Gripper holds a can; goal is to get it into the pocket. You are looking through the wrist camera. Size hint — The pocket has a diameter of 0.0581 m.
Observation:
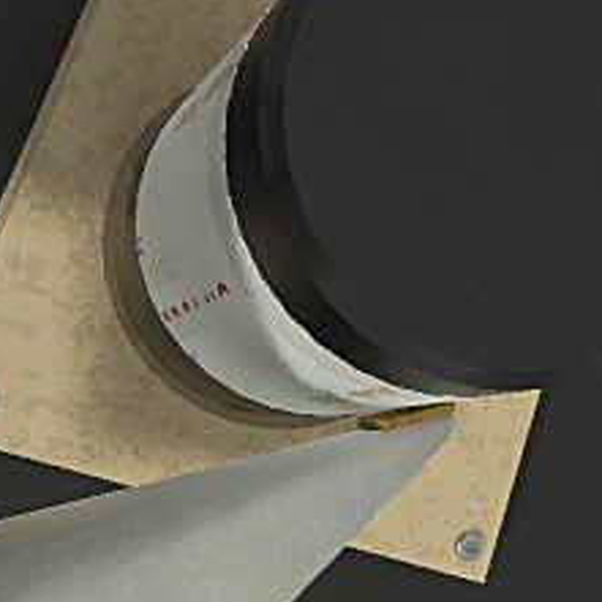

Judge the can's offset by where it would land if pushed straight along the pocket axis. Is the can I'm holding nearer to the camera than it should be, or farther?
It's nearer than it should be.
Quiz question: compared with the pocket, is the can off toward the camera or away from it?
Toward it
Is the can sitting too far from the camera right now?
No
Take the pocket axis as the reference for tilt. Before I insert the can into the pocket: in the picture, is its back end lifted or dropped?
Lifted
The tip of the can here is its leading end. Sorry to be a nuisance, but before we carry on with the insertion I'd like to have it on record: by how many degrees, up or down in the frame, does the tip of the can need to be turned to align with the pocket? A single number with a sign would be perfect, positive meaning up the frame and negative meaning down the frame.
+5°
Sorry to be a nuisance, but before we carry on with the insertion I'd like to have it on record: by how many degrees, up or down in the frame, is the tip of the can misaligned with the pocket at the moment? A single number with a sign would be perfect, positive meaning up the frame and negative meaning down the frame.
-5°
